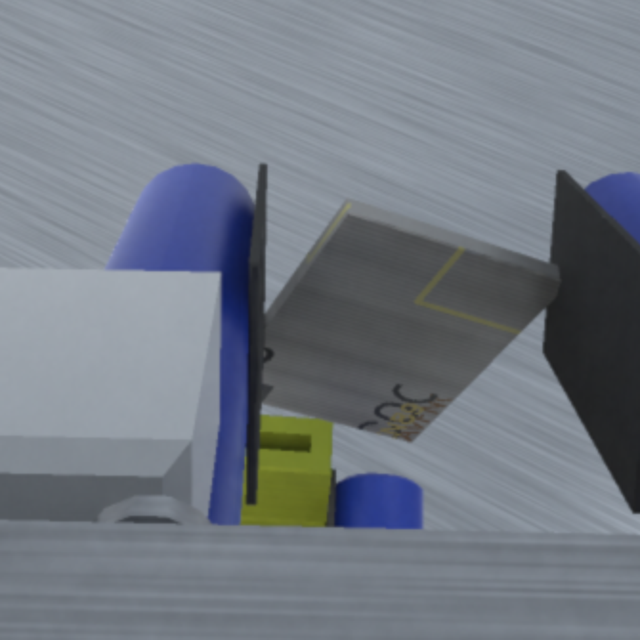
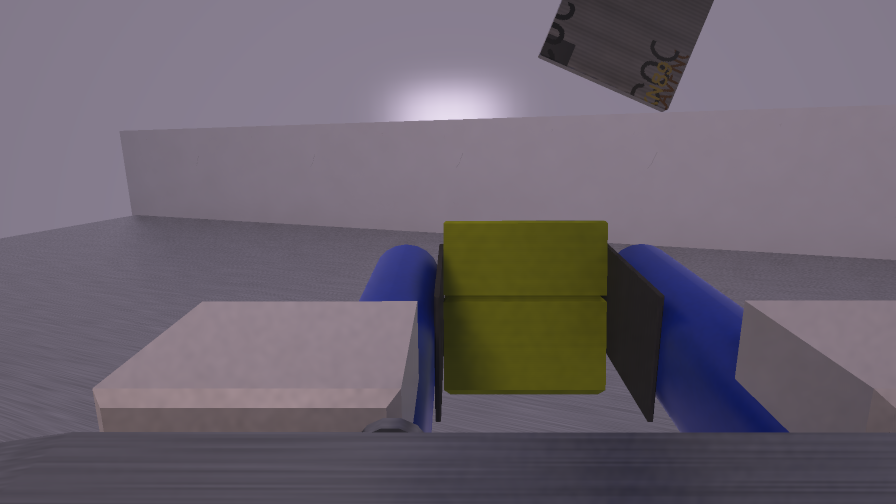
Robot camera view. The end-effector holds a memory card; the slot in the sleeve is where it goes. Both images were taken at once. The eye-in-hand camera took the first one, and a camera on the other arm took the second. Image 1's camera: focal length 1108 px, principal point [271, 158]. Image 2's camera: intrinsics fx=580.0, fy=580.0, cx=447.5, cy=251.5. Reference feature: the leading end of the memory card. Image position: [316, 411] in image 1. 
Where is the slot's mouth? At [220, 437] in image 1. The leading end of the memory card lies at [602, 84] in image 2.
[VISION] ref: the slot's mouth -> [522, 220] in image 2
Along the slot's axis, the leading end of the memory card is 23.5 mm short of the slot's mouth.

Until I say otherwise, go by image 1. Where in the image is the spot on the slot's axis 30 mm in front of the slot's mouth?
[216, 301]
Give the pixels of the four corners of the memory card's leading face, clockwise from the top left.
[219, 377], [409, 428], [410, 443], [218, 393]
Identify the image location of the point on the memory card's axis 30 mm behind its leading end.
[451, 253]
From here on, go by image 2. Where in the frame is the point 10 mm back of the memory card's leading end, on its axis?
[624, 30]
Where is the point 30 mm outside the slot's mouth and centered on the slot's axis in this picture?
[523, 61]
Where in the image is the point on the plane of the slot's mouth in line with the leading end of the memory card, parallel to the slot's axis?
[600, 221]
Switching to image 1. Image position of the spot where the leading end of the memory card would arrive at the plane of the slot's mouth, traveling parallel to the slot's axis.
[308, 510]
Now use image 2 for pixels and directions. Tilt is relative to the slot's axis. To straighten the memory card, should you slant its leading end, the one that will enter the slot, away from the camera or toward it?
away
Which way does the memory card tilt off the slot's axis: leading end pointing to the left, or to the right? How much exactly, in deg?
left, 22 degrees
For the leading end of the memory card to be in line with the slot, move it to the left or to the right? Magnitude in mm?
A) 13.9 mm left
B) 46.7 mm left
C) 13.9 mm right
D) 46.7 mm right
A
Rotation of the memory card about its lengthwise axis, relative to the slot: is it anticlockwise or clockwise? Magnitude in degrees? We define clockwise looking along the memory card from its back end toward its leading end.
anticlockwise, 3 degrees
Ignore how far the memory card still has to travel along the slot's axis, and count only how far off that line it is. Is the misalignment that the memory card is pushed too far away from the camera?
No
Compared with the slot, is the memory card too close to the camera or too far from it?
Too close
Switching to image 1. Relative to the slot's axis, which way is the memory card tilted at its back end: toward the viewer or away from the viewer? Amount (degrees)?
away, 1 degree
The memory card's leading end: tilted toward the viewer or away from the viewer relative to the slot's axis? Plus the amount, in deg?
toward, 1 degree
